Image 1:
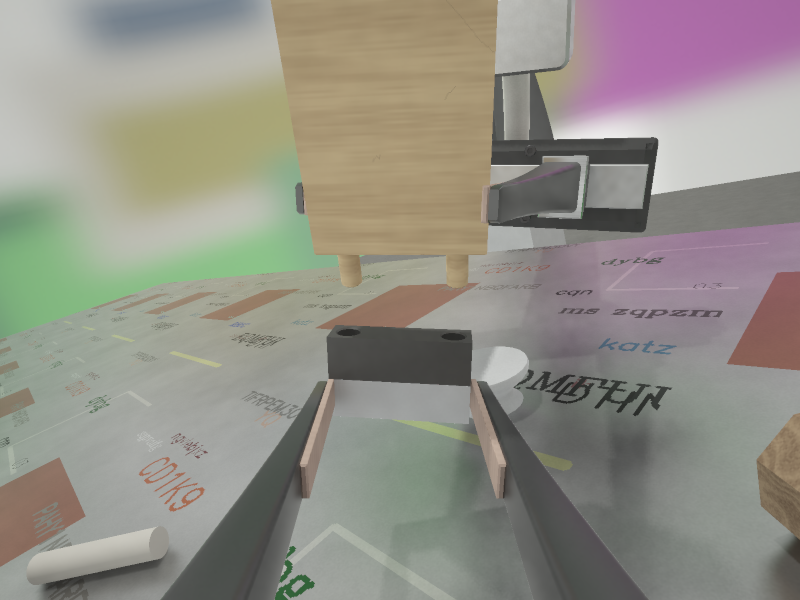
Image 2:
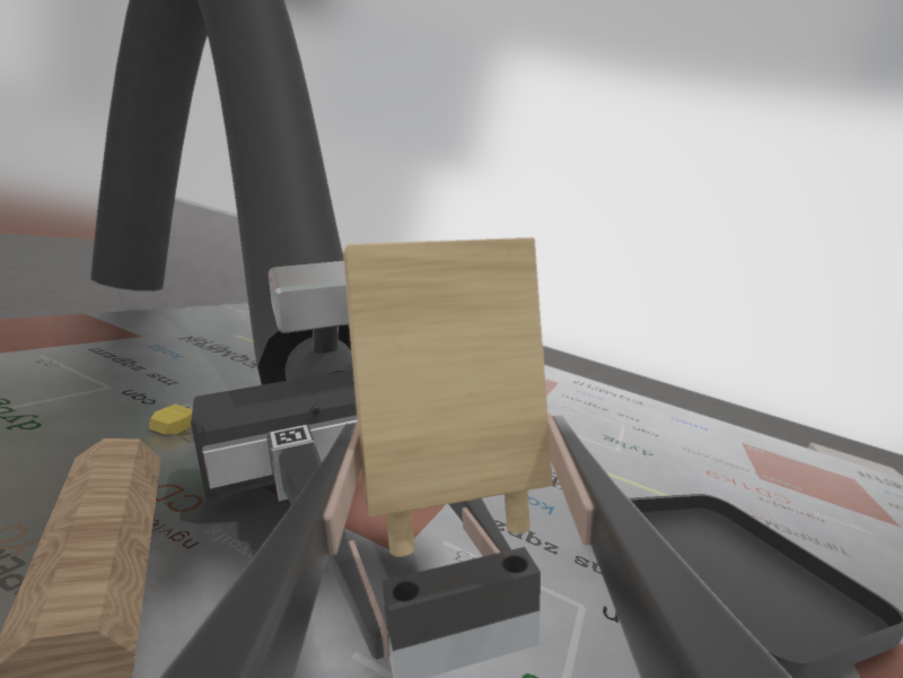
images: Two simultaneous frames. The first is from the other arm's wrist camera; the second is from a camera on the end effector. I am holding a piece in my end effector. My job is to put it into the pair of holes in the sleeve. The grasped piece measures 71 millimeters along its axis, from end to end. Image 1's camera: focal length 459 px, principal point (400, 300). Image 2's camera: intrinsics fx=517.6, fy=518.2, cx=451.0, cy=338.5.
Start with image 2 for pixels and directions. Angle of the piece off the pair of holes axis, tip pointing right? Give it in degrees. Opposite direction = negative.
3
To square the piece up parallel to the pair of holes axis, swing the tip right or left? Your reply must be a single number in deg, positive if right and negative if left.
-3
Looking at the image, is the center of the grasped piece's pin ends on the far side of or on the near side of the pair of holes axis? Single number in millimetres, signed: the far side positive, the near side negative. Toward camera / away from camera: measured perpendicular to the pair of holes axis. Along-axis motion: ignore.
-3
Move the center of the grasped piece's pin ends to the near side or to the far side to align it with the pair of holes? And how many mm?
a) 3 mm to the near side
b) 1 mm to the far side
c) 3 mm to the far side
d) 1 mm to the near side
c
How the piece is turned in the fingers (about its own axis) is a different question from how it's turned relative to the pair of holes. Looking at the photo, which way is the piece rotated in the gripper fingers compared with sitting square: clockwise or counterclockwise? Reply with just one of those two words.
counterclockwise
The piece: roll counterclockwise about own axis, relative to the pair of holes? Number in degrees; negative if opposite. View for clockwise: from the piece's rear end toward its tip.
-1
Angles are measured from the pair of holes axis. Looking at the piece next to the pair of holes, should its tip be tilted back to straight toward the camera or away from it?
Its tip should be tilted back away from the camera.
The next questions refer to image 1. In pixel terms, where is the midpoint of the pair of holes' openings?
(400, 333)
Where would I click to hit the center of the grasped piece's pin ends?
(403, 283)
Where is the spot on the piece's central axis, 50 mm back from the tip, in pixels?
(391, 85)
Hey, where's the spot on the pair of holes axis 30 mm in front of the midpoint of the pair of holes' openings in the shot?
(400, 224)
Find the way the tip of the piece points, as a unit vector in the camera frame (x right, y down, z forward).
[0.06, 0.85, 0.52]
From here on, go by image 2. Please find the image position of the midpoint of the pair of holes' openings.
(461, 576)
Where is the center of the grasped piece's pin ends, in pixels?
(462, 540)
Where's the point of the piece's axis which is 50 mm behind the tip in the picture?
(446, 333)
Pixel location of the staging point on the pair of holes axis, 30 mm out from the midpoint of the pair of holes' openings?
(458, 472)
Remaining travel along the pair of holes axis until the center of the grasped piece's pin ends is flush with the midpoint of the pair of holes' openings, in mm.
13 mm
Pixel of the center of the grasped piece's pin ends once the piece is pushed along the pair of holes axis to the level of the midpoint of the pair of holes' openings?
(463, 586)
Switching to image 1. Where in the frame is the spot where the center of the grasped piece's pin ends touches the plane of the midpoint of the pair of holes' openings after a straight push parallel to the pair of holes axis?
(403, 329)
